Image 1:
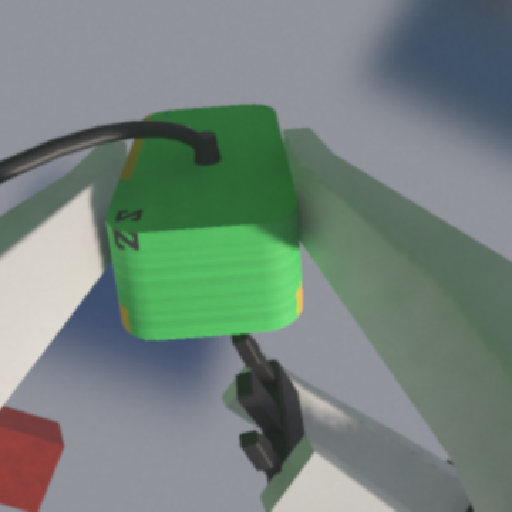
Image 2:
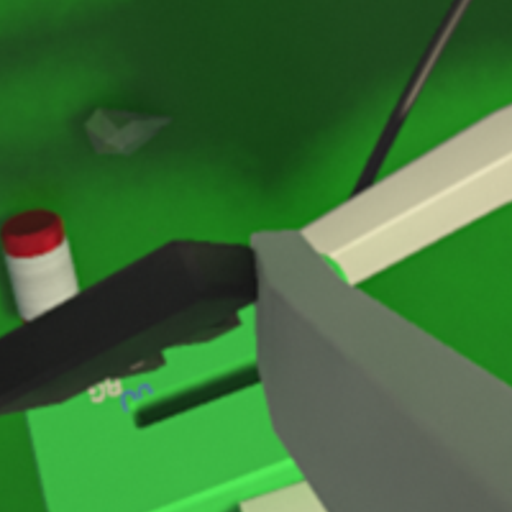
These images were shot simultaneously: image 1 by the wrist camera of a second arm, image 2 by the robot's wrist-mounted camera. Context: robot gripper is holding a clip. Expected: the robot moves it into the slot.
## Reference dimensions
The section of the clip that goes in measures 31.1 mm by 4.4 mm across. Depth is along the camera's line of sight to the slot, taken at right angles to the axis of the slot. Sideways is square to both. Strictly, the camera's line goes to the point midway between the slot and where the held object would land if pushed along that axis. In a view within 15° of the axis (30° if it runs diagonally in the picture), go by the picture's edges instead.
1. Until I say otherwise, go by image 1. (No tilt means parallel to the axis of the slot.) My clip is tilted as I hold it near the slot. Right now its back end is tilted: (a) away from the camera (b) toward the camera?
a
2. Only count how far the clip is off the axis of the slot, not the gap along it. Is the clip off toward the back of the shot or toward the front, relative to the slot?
Toward the front
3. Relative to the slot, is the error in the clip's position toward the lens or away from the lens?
Toward the lens
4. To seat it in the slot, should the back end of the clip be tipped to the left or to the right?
left
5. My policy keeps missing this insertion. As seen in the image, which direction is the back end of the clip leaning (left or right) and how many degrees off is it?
Right, 18 degrees
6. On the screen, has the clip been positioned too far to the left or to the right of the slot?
It has been positioned too far to the right.
